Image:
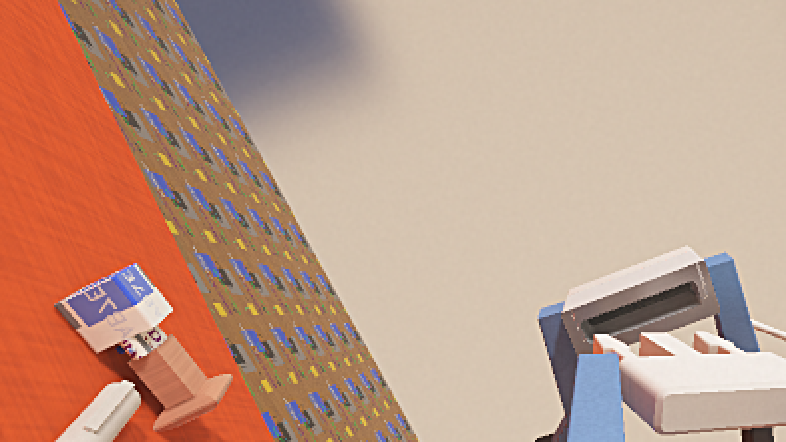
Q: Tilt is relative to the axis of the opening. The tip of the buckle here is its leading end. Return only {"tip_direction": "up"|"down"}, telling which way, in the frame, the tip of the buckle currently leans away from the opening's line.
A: {"tip_direction": "up"}

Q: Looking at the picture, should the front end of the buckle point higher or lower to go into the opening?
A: lower

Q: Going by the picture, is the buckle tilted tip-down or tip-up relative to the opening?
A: tip-up

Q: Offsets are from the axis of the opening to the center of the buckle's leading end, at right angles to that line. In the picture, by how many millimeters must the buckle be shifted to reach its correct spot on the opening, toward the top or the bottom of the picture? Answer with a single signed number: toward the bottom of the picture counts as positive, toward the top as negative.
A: -2.8 mm

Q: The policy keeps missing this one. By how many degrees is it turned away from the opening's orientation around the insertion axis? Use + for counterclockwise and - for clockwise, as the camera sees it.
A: -23°

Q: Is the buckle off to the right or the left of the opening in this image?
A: The right

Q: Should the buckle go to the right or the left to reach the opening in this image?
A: The left

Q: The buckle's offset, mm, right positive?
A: 1.2 mm

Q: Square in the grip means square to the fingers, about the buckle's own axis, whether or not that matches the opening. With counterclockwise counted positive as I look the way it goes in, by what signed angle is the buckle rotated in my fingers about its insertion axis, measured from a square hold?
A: -5°

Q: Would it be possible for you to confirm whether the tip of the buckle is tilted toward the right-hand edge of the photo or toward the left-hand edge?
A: It is tilted toward the left-hand edge.

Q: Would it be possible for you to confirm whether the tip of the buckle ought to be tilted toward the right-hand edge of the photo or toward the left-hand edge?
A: It ought to be tilted toward the right-hand edge.

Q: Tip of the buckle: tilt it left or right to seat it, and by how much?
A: Right by 19°
